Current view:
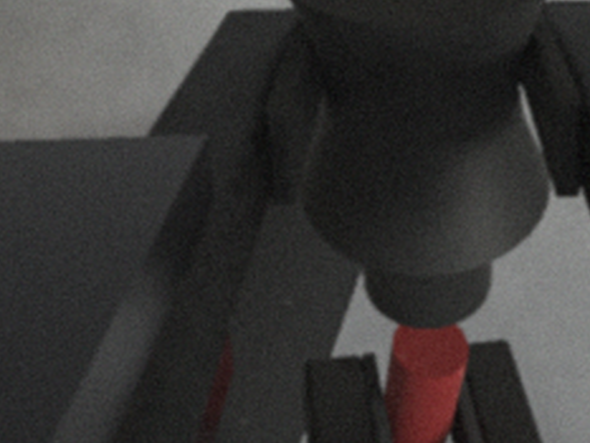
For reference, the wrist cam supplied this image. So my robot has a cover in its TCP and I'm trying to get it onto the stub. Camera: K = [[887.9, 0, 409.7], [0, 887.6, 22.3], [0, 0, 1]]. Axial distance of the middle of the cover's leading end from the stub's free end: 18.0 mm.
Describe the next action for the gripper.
Swing the cover's rear end 8 degrees right, pivoting on its leading end. Move the cover 2.6 mm right and 1.7 mm farther from the camera. Then guide it straight on.
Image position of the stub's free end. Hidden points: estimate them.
x=430, y=344
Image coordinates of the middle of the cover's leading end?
x=427, y=276
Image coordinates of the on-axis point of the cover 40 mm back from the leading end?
x=421, y=70
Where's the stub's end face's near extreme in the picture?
x=424, y=377
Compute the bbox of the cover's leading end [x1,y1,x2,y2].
[363, 229, 491, 330]
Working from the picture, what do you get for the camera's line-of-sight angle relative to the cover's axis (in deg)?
40 degrees
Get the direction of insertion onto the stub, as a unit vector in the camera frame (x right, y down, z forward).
[-0.12, 0.83, 0.55]
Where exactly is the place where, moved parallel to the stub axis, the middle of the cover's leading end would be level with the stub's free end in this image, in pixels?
x=413, y=349
